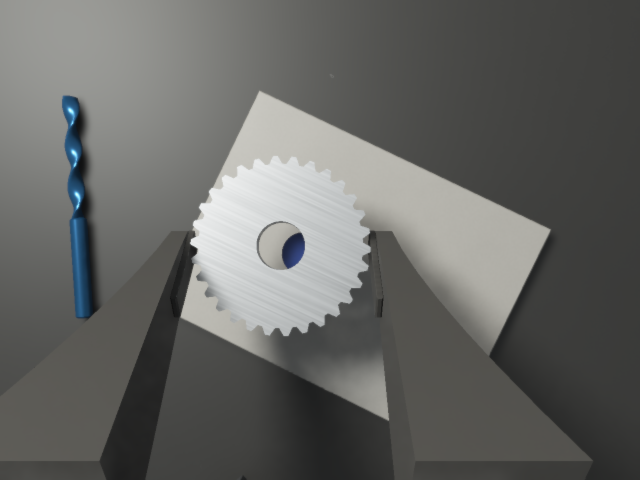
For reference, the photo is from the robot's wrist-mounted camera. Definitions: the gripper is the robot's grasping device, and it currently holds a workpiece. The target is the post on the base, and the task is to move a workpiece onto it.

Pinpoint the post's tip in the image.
(303, 253)
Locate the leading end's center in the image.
(282, 246)
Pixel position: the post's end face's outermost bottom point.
(303, 275)
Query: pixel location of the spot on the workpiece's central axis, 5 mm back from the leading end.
(281, 245)
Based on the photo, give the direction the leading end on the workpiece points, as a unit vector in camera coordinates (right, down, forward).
[0.00, 0.03, 1.00]
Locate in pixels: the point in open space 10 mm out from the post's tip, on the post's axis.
(301, 254)
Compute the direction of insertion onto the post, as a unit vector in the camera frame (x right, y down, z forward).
[0.04, 0.00, 1.00]
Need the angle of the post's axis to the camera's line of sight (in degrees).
4
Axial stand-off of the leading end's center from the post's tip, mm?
Unclear when looking along the axis: probably 0 to 13 mm. A side view would settle it.
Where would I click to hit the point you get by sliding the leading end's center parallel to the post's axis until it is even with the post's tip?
(284, 246)
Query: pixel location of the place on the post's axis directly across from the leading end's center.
(301, 253)
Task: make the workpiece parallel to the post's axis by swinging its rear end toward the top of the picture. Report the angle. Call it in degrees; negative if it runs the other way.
-1
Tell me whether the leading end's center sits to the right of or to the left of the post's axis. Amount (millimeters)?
6 mm left
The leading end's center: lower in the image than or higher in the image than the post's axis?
Higher
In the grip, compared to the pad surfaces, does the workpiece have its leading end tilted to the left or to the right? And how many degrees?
0 deg
